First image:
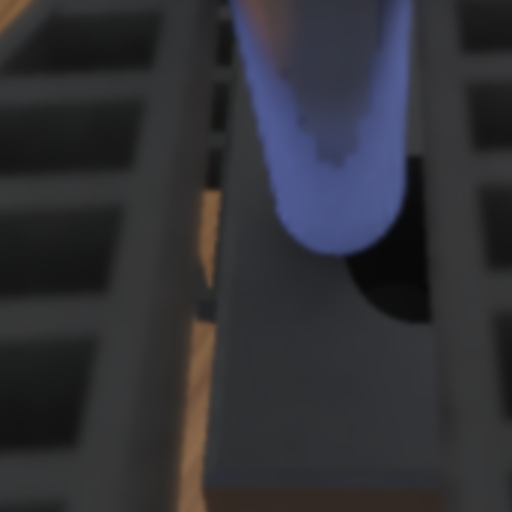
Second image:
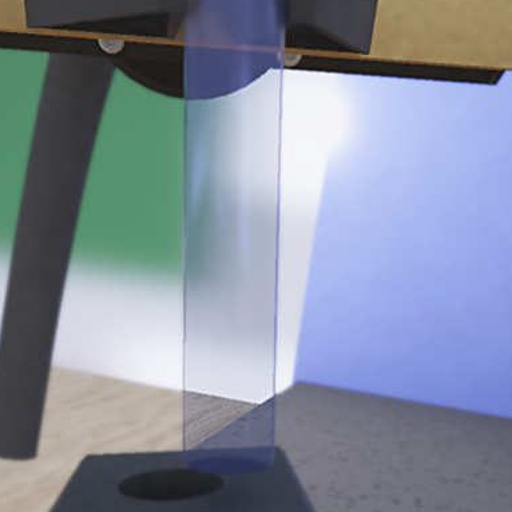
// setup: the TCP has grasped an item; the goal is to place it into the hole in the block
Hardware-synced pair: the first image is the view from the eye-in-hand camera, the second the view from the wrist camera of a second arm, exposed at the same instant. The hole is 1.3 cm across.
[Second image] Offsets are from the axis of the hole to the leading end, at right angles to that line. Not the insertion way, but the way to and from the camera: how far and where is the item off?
3.1 mm too close to the camera
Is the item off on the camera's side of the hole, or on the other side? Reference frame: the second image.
the camera's side
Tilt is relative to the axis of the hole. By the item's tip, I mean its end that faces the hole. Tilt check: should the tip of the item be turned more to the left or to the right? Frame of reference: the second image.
right
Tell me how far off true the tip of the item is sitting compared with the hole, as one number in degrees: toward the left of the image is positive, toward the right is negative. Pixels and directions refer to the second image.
2.7°
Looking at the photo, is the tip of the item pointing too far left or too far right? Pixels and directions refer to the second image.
It's pointing too far left.
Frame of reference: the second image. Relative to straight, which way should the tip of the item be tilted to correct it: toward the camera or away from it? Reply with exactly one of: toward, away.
away
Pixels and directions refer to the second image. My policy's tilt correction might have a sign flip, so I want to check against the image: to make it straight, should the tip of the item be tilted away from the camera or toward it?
The tip should be tilted away from the camera.
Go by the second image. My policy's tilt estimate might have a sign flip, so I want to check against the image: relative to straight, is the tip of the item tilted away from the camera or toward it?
The tip is tilted toward the camera.
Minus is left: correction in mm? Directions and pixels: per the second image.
-6.9 mm
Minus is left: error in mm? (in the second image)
6.9 mm
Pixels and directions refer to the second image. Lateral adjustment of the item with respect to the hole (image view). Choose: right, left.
Left
